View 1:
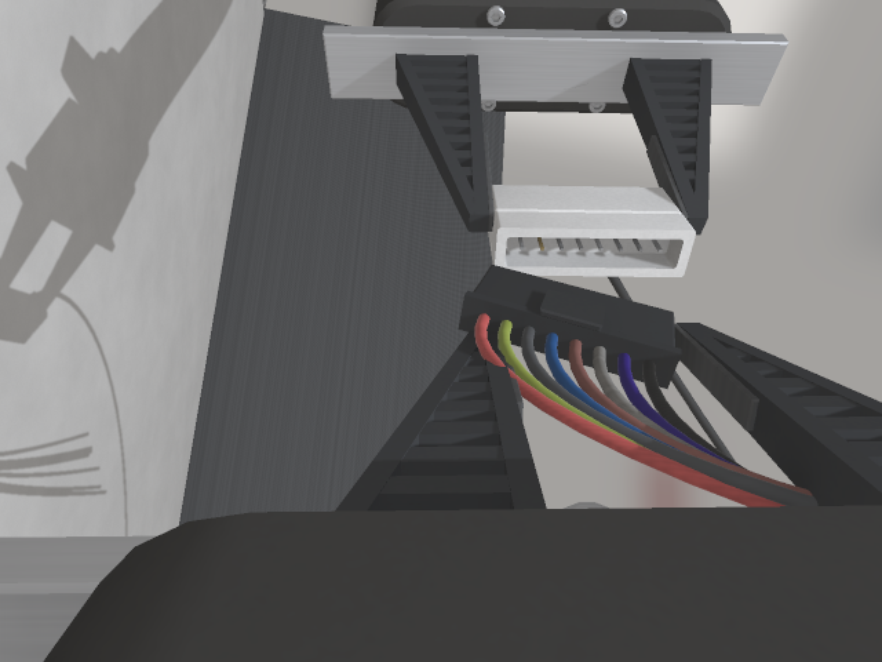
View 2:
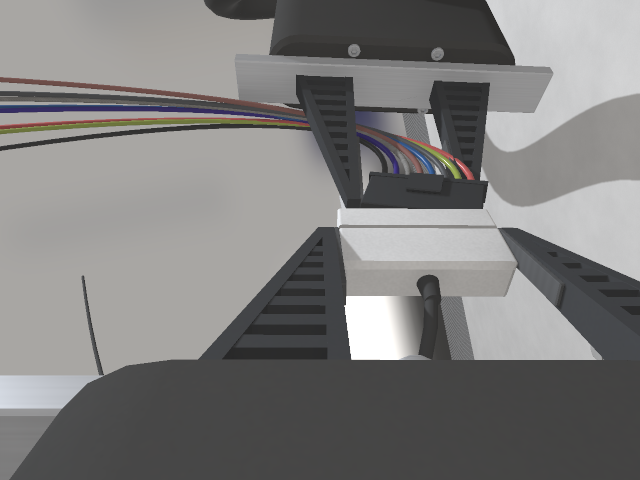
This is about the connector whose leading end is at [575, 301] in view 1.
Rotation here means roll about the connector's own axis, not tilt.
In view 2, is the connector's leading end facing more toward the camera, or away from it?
Toward
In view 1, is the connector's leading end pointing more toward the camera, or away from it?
Away
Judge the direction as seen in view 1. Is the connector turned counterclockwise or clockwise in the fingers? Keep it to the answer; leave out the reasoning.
Clockwise
